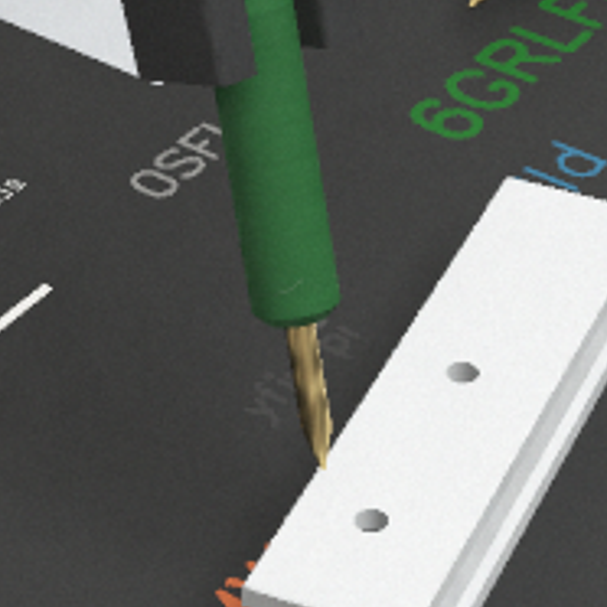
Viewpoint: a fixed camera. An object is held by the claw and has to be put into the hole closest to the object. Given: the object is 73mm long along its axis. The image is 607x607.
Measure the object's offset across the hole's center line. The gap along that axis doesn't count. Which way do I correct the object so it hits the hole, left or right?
right
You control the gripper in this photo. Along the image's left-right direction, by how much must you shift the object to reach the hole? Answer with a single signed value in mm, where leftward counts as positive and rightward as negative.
-7.1 mm
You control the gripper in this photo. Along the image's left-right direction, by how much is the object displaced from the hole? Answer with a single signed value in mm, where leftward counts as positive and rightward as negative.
+7.1 mm
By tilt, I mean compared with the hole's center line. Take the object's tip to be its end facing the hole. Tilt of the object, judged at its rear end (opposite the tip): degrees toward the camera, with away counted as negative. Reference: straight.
-22°
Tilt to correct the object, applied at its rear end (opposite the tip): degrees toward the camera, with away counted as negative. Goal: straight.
22°
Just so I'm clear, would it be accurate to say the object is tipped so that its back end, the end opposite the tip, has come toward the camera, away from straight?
No
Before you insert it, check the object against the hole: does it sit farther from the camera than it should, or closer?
Farther
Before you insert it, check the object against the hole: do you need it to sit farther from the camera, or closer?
Closer
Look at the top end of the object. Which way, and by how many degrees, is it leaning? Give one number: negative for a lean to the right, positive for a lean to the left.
+9°
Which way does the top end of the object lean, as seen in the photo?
Left
